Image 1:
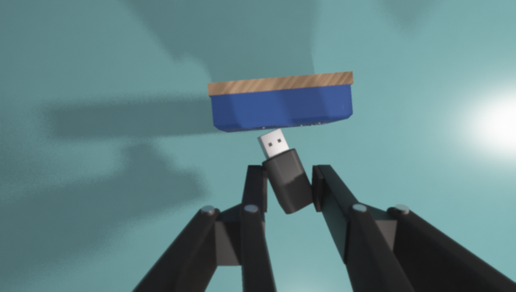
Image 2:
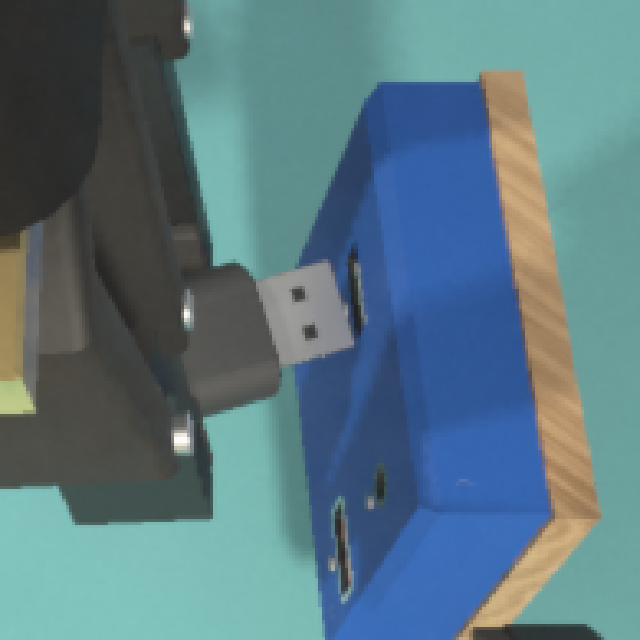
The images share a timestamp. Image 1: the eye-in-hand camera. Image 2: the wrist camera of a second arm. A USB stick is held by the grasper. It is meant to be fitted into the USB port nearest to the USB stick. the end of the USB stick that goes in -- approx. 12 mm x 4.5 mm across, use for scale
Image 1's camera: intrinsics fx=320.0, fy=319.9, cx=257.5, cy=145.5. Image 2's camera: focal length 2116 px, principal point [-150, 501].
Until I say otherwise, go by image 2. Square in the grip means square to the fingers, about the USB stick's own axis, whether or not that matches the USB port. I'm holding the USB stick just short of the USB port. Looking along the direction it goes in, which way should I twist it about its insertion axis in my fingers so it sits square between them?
Counterclockwise

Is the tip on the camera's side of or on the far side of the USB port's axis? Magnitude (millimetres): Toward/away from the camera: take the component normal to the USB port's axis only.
camera's side, 1.7 mm

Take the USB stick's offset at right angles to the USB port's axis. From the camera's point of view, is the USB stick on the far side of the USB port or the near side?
The near side

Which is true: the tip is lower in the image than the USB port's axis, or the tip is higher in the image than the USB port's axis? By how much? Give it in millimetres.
lower, 1.9 mm

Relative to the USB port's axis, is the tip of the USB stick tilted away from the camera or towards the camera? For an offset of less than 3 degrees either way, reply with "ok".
away

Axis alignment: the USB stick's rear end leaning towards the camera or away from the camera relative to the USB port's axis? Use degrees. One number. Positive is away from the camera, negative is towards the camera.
-11

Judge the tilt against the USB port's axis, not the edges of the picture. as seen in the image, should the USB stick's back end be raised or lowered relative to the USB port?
it should be raised.

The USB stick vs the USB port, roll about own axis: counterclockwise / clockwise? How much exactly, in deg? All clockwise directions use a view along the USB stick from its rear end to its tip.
clockwise, 21 degrees

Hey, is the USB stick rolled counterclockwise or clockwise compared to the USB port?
clockwise

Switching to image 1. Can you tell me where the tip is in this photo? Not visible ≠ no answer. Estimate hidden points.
[268, 132]

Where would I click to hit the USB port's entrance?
[263, 127]

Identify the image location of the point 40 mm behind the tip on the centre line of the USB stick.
[300, 206]

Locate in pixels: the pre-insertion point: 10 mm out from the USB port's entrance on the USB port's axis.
[264, 147]

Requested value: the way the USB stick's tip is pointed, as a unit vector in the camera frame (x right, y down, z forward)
[-0.40, -0.92, 0.00]

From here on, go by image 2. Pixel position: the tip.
[336, 304]

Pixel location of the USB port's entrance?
[356, 290]

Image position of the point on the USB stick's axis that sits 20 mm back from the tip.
[200, 344]

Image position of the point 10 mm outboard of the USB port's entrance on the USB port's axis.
[282, 290]

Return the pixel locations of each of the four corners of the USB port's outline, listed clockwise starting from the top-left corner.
[355, 239], [366, 322], [356, 341], [346, 259]

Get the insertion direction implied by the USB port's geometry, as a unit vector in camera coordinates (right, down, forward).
[1.00, 0.00, 0.02]

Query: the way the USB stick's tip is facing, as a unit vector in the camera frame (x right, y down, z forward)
[0.94, -0.28, 0.18]

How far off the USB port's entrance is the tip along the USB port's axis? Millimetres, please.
3.0 mm

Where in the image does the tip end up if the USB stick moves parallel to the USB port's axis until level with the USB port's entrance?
[358, 304]

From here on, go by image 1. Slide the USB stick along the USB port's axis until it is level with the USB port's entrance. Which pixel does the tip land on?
[268, 126]
